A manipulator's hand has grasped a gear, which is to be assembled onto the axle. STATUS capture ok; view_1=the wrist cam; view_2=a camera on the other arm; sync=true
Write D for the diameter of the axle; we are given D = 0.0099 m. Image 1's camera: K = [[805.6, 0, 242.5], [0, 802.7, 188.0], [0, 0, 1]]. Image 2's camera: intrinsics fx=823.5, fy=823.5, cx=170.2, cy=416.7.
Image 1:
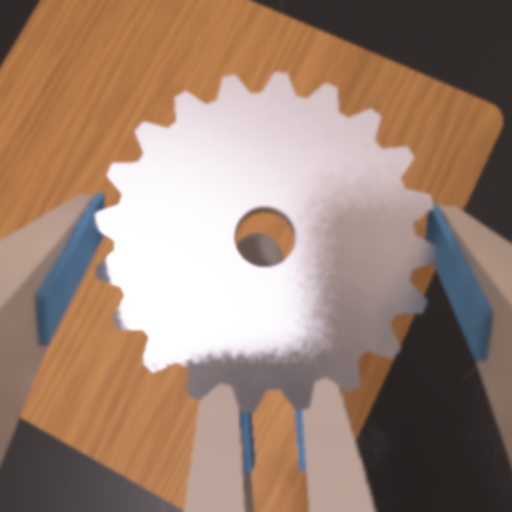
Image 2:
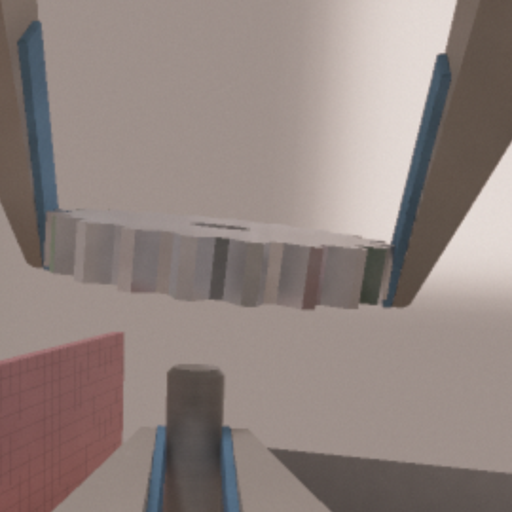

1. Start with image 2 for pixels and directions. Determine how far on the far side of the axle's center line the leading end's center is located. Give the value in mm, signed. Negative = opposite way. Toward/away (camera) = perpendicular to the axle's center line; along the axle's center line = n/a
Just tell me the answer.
0.3
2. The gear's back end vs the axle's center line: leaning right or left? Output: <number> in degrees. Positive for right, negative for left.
4
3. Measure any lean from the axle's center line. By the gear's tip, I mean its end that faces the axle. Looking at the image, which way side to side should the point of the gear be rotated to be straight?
Right
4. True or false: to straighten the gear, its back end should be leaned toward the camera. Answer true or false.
false
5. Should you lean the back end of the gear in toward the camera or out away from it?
away
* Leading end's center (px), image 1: [264, 241]
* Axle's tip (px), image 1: [256, 257]
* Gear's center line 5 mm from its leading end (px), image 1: [264, 239]
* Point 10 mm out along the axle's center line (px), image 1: [252, 249]
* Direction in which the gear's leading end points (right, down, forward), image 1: [0.02, 0.16, 0.99]
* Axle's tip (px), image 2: [196, 367]
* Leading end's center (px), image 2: [214, 278]
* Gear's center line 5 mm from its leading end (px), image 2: [217, 248]
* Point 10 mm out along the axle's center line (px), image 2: [198, 307]
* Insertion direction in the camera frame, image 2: [-0.02, 0.98, 0.21]
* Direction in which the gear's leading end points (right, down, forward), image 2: [-0.09, 0.95, 0.29]
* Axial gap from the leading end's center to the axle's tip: 14.9 mm
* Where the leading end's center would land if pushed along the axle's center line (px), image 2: [211, 367]
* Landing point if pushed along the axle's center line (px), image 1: [270, 255]
